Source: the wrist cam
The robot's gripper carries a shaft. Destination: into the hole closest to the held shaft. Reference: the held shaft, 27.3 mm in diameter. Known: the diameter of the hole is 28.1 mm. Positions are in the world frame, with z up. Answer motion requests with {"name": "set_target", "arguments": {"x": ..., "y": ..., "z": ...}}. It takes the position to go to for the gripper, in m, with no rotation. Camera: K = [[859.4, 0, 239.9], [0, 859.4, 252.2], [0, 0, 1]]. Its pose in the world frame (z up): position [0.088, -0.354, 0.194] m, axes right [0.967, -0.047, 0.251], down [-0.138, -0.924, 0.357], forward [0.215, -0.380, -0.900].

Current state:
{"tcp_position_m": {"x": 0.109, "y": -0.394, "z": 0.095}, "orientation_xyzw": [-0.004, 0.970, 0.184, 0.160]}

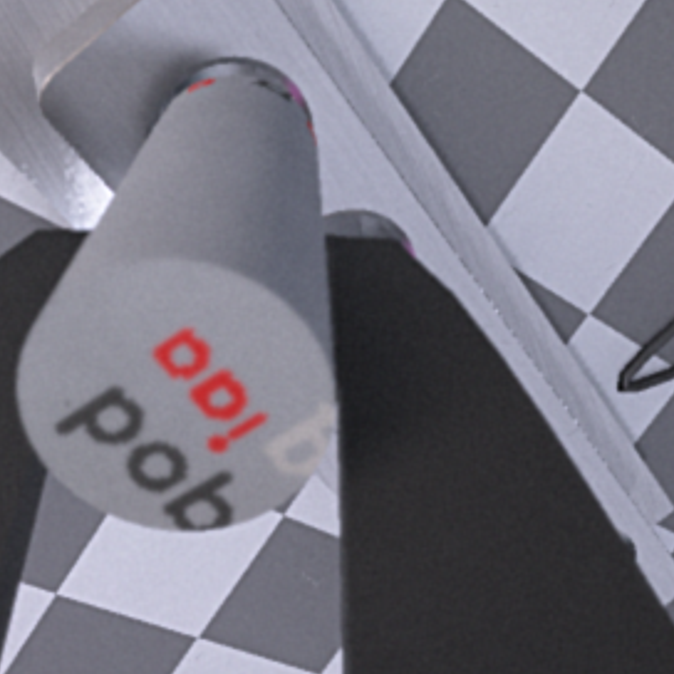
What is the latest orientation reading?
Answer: [-0.004, 0.970, 0.184, 0.160]
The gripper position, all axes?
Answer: {"x": 0.109, "y": -0.394, "z": 0.095}
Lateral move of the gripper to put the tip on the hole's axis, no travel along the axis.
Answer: {"name": "set_target", "arguments": {"x": 0.111, "y": -0.395, "z": 0.095}}
